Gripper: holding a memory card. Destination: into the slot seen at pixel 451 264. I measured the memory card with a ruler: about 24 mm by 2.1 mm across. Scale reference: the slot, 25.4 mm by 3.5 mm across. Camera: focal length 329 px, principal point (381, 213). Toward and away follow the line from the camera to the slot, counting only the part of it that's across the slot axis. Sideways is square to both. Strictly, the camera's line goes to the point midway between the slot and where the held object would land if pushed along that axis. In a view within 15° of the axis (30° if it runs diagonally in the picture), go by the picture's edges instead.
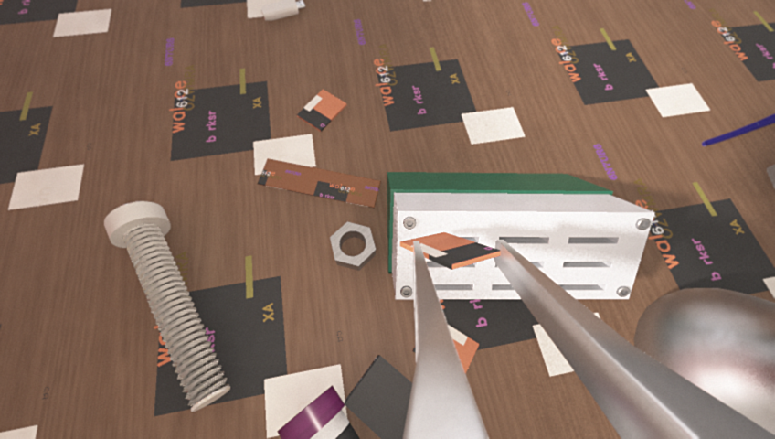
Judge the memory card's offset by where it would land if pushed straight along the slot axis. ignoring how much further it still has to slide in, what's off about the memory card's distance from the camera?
it's too close
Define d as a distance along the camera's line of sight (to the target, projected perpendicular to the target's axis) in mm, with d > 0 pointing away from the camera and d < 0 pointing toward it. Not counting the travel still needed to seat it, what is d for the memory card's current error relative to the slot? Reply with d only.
-27.7
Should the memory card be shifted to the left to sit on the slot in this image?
No
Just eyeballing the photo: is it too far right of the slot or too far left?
It's too far left.
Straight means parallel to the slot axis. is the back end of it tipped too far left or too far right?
right
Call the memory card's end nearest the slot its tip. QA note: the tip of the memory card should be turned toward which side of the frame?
Right
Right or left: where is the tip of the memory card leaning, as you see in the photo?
left
